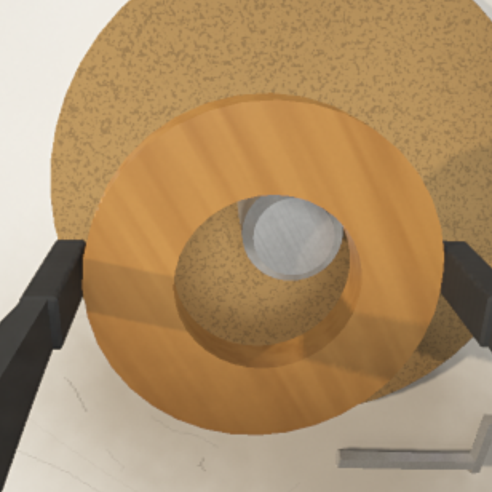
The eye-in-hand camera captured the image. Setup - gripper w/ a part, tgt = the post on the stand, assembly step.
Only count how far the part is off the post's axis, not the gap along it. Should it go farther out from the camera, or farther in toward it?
Farther in toward the camera, 1 mm.

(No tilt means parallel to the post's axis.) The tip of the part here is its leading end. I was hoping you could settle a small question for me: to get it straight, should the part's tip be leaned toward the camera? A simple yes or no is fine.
No

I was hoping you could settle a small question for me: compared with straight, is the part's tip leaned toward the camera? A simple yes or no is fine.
Yes

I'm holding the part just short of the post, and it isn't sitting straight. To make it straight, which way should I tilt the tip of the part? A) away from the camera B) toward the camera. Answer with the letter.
A

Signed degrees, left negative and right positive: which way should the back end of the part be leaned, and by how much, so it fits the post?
-3°

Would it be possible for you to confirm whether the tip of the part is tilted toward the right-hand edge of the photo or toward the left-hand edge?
It is tilted toward the left-hand edge.

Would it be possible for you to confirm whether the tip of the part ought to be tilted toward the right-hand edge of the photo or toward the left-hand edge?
It ought to be tilted toward the right-hand edge.

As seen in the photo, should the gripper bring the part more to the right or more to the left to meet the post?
It should bring it more to the right.
